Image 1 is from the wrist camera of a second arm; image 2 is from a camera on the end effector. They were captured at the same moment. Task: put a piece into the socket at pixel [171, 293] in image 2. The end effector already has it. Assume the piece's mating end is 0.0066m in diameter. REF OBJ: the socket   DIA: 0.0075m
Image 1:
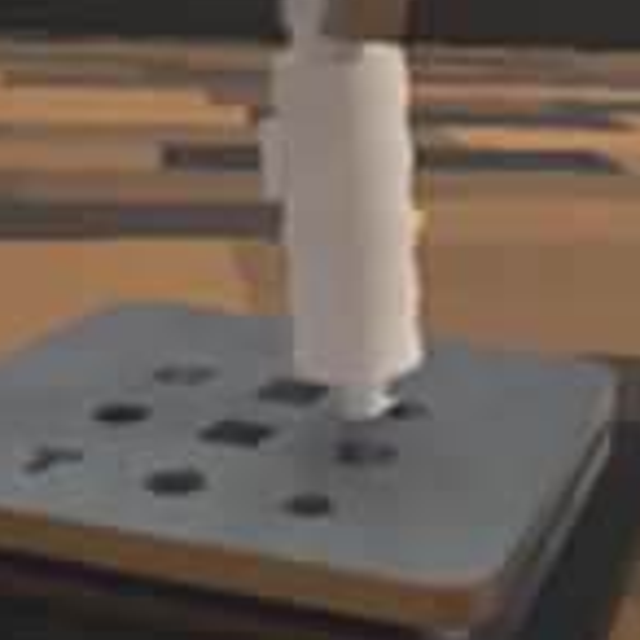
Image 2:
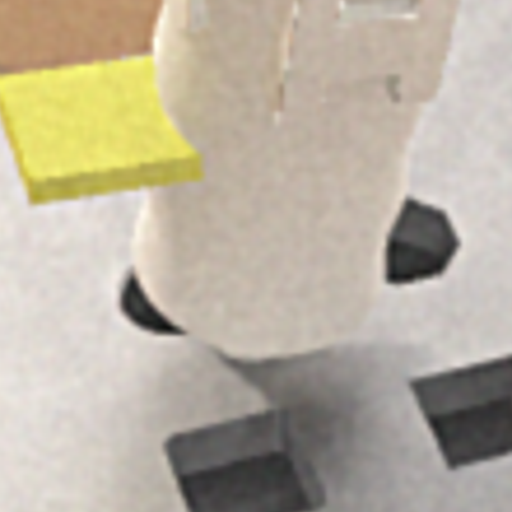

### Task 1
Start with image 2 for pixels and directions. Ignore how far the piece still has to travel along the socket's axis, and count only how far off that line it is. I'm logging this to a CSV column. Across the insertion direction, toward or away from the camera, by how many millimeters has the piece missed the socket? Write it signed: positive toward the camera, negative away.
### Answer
3.8
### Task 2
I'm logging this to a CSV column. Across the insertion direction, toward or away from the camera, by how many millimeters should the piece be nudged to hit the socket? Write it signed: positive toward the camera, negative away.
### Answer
-3.8
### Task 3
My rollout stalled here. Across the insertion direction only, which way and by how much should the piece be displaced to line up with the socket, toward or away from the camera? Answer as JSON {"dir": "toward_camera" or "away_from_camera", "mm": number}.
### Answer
{"dir": "away_from_camera", "mm": 3.8}
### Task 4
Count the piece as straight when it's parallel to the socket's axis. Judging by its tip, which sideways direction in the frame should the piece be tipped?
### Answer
Right
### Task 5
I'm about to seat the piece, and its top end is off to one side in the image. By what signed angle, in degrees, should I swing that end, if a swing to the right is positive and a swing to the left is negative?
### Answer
-6°
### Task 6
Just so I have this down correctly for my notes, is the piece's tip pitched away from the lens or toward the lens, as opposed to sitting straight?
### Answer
Away
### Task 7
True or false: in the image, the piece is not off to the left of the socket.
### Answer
True
